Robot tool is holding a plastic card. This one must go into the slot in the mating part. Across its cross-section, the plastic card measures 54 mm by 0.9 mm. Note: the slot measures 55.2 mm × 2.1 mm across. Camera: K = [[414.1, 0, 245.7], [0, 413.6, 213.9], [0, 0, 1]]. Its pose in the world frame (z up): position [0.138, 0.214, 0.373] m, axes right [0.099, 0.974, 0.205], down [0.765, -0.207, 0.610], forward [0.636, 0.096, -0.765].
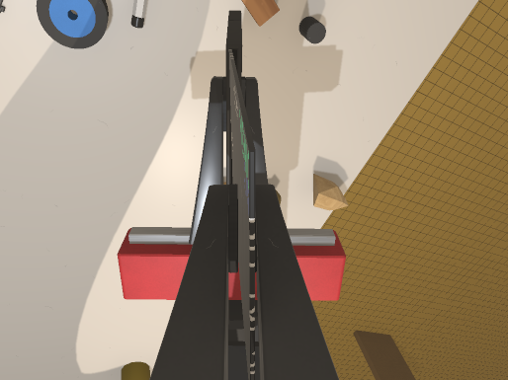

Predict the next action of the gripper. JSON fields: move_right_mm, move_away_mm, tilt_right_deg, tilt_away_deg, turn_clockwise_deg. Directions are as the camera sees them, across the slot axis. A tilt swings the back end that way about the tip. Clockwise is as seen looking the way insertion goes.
{"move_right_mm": 0.3, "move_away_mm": 3.2, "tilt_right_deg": -3, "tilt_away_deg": 7, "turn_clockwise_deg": 2}
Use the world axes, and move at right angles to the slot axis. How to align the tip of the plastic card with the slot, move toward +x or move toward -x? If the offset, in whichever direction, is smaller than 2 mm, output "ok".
+x
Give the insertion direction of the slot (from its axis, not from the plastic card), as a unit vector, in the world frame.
[0.05, 0.19, -0.98]
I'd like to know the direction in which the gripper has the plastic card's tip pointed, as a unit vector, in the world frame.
[0.16, 0.12, -0.98]
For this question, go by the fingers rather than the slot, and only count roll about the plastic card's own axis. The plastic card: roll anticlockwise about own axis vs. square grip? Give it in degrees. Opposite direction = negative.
0.2
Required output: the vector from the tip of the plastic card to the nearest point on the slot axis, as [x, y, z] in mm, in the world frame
[3.2, -0.2, 0.1]
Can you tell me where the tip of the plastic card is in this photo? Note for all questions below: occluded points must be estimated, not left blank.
(232, 132)
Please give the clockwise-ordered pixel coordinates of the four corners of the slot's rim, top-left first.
(231, 50), (237, 51), (235, 187), (230, 187)
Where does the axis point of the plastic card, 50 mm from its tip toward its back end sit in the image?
(240, 200)
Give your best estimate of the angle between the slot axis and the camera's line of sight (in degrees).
24.8°
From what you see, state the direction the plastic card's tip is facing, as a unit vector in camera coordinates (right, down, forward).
[-0.07, -0.50, 0.86]
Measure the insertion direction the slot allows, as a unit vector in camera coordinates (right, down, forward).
[-0.02, -0.60, 0.80]
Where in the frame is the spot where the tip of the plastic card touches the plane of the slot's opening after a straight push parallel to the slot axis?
(232, 118)
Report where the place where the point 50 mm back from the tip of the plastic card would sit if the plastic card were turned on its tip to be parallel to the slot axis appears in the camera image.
(230, 219)
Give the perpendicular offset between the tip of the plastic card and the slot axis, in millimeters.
3.2 mm
